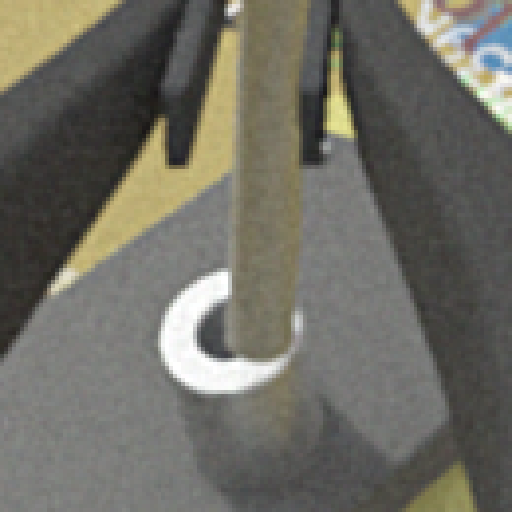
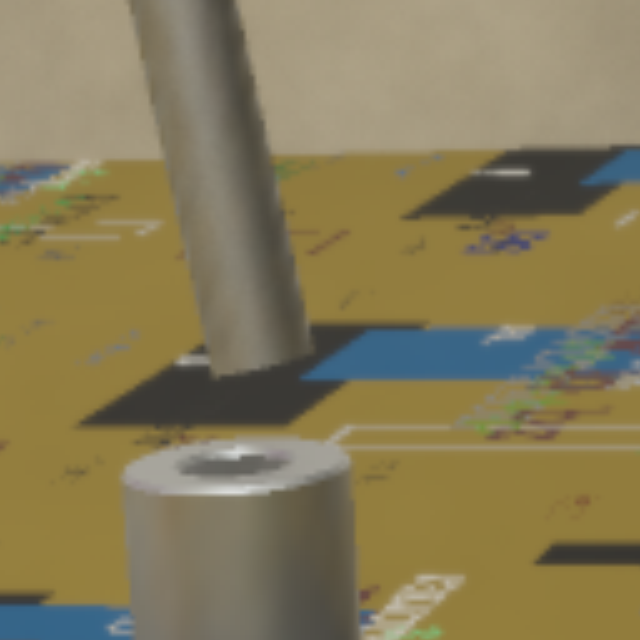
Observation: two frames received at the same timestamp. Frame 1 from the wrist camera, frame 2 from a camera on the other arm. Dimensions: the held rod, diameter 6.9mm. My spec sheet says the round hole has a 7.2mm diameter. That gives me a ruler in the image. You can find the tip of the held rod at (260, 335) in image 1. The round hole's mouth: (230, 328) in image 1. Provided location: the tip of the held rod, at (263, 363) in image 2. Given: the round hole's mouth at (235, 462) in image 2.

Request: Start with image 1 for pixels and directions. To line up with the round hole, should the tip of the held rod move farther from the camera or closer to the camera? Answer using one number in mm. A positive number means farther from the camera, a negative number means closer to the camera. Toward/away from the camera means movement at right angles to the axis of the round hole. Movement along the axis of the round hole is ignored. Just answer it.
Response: 5.8
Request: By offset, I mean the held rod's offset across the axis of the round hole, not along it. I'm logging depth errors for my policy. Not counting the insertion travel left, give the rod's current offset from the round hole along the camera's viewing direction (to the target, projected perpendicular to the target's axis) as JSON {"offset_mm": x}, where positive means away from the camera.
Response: {"offset_mm": -5.8}
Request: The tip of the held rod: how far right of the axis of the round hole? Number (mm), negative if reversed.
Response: 2.8
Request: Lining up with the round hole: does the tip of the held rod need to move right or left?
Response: left
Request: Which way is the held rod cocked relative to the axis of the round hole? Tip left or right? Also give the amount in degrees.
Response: left, 11 deg
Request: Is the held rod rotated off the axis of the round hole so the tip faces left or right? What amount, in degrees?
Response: left, 11 deg
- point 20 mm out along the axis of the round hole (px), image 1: (197, 200)
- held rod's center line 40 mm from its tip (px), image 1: (277, 23)
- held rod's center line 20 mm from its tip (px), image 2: (196, 62)
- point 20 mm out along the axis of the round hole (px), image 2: (215, 153)
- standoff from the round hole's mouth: 5.1 mm
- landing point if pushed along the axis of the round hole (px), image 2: (268, 439)
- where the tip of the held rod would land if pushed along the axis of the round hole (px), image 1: (268, 366)
